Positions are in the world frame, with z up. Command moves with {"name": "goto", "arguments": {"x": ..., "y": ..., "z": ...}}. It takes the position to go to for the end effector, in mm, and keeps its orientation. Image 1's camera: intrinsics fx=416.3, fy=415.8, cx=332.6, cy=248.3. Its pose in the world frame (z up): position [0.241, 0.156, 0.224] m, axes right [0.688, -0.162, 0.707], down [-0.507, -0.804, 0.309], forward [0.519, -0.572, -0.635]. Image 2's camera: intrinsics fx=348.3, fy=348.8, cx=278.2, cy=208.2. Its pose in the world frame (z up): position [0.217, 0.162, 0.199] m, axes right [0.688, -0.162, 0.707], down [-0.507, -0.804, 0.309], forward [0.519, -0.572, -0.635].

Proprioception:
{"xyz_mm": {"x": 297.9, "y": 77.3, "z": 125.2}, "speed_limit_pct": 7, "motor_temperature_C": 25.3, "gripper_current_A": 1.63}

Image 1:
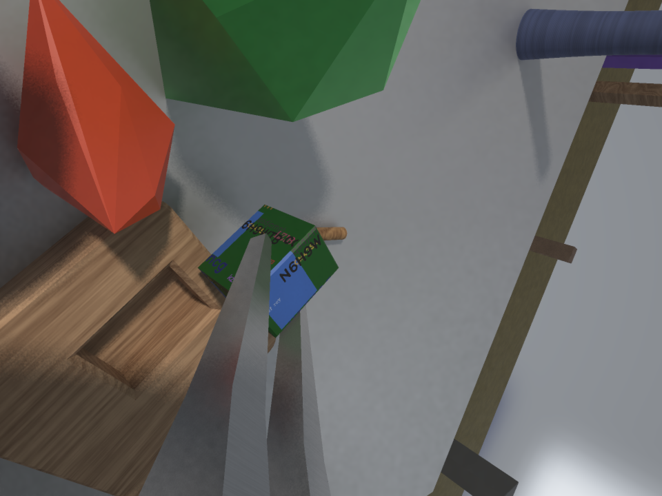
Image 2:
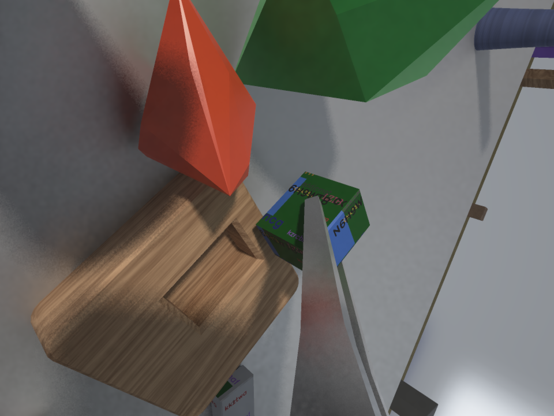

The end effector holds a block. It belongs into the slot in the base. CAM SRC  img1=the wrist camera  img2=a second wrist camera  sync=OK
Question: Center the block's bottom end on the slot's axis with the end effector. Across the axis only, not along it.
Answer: {"name": "goto", "arguments": {"x": 260.2, "y": 67.9, "z": 125.2}}
